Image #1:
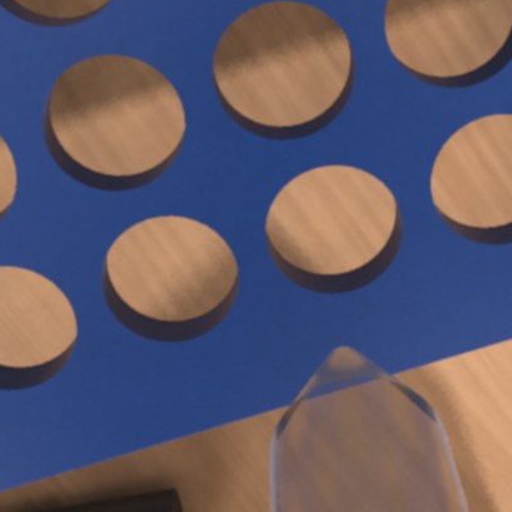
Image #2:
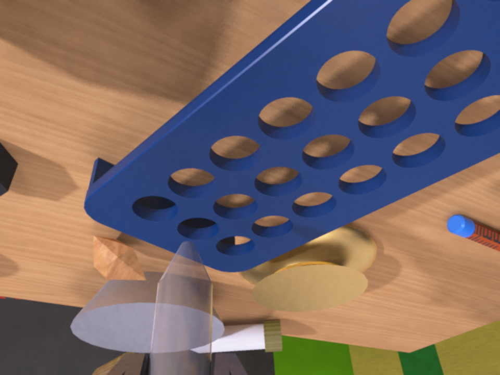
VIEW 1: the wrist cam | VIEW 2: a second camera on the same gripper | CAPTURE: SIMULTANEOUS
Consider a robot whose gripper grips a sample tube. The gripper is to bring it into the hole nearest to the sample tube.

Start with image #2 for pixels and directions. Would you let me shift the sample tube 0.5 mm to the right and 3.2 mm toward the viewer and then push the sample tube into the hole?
Not yet. That move goes the wrong way. Tilt the sample tube's back end 3° away from the viewer, pivoting on its leading end. Shift the sample tube 0.5 mm to the right and 3.2 mm away from the viewer. Then push it straight in.
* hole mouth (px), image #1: [334, 230]
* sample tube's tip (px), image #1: [344, 363]
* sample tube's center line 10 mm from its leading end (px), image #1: [354, 430]
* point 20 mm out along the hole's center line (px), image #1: [353, 311]
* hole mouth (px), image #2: [192, 183]
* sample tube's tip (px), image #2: [188, 244]
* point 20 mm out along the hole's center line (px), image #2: [190, 236]
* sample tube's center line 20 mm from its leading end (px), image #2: [183, 310]
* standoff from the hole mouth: 24.8 mm
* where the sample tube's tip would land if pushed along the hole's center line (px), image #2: [191, 177]
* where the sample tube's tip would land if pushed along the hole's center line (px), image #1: [322, 254]
